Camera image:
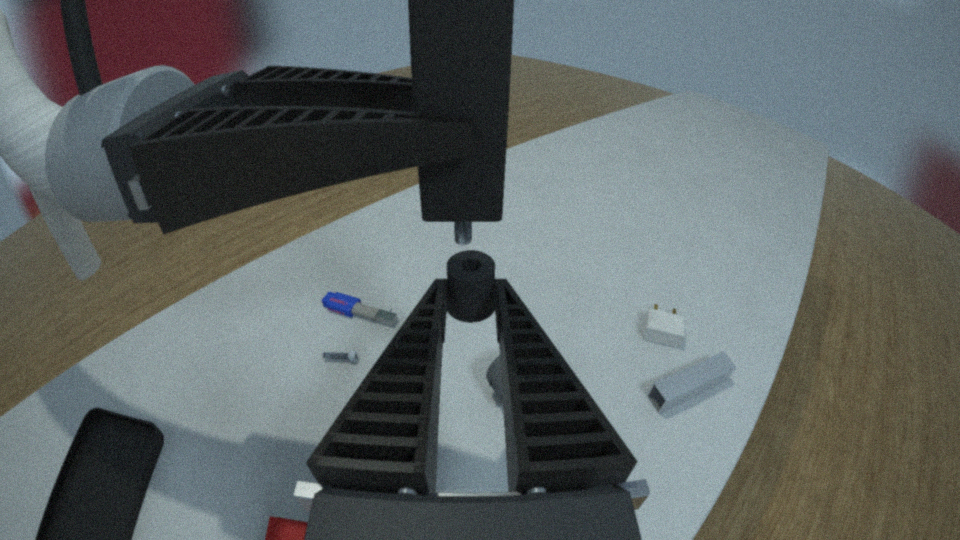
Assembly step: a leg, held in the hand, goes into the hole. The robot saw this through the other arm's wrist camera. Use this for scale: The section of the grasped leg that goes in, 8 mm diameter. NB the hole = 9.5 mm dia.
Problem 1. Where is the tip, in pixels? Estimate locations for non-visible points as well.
(463, 239)
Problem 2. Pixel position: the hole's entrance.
(470, 264)
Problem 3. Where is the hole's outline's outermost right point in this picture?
(480, 264)
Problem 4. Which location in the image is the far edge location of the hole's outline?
(470, 258)
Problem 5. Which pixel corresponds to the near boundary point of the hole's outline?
(470, 270)
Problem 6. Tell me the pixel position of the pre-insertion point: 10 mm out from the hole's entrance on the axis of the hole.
(470, 247)
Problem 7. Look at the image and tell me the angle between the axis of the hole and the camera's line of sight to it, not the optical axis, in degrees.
51°
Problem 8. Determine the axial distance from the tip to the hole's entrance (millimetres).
14.0 mm
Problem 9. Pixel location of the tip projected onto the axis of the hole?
(470, 240)
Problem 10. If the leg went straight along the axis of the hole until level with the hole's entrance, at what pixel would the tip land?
(463, 264)
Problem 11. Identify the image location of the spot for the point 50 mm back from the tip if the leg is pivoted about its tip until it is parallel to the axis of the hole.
(462, 134)
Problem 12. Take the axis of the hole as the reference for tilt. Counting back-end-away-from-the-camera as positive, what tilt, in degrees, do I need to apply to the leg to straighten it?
7 degrees
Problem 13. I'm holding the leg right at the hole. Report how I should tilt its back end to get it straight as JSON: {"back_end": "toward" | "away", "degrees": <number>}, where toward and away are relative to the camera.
{"back_end": "away", "degrees": 7}
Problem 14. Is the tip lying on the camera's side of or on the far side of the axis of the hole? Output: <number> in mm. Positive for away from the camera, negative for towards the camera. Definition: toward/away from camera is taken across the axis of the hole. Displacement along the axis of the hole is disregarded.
+0.1
